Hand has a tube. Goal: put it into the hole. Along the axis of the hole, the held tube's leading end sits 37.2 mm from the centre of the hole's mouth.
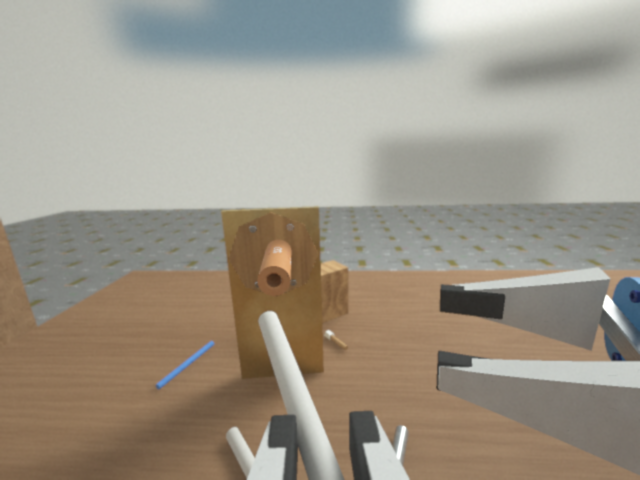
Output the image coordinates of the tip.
(267, 319)
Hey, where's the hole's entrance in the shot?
(274, 281)
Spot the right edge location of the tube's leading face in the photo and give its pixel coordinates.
(277, 318)
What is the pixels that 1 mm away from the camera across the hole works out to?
1.7
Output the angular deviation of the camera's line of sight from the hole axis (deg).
25°
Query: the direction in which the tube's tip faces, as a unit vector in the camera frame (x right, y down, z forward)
[-0.37, -0.37, 0.85]
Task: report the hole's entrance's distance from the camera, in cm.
16.9 cm
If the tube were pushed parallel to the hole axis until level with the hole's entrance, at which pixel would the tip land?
(273, 283)
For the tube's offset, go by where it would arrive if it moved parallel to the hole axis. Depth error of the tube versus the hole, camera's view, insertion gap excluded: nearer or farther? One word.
farther
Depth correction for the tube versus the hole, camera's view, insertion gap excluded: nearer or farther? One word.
nearer
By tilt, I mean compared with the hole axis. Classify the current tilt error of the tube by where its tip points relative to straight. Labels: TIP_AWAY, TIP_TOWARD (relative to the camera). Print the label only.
TIP_TOWARD
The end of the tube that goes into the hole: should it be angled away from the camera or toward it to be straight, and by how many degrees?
Away from the camera, 4°
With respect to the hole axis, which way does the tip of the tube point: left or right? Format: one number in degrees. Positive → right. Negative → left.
-18
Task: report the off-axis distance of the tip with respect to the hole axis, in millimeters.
1.4 mm
